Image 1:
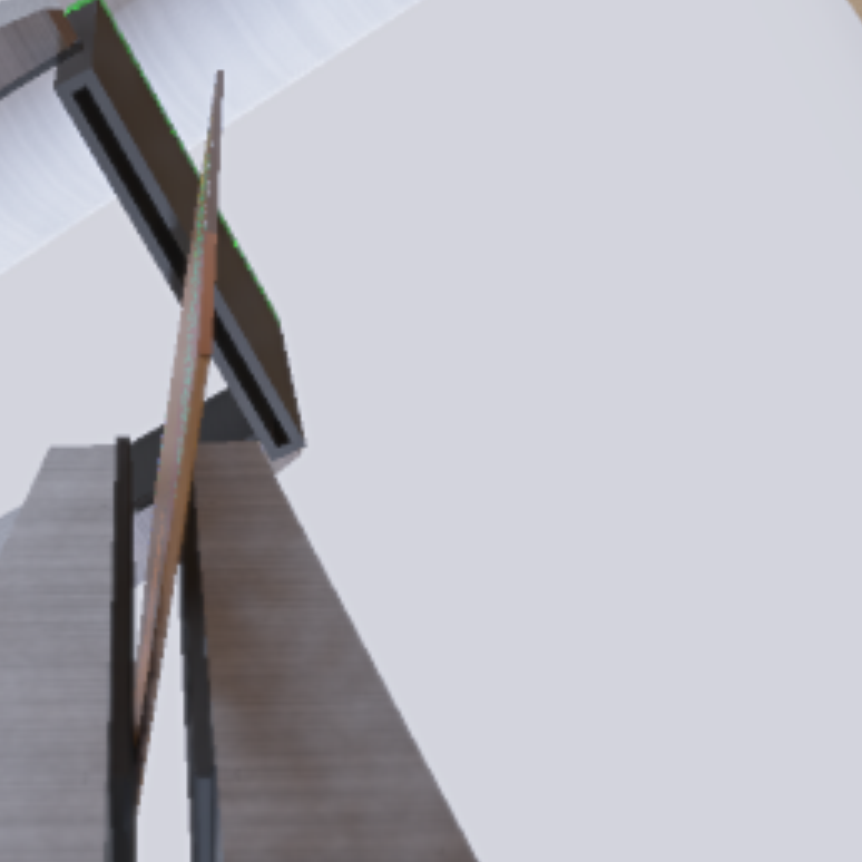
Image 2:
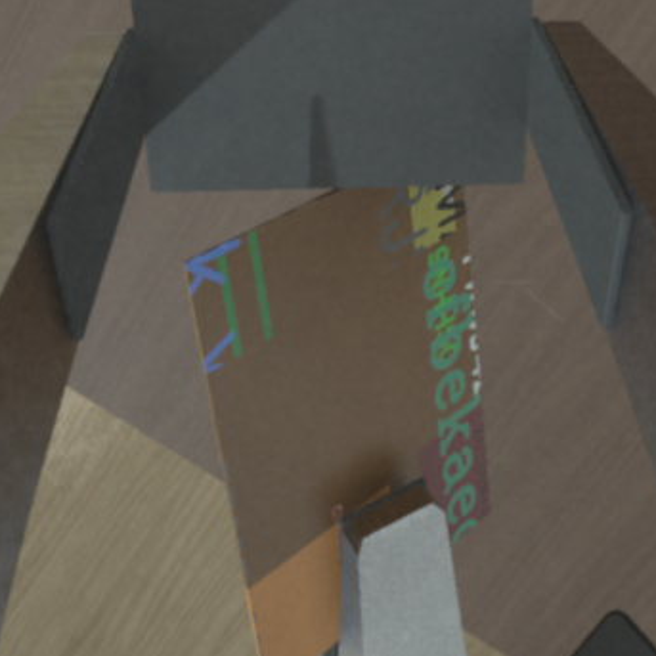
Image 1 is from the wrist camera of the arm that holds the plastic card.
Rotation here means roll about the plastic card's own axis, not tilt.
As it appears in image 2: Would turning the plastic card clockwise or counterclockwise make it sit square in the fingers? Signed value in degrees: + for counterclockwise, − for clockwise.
-9
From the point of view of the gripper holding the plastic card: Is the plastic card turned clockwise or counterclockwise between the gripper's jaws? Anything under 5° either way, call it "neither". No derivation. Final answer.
Clockwise
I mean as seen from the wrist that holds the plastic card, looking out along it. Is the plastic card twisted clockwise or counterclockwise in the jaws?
Clockwise
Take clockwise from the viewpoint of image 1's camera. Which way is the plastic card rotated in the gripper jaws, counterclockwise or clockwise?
Clockwise
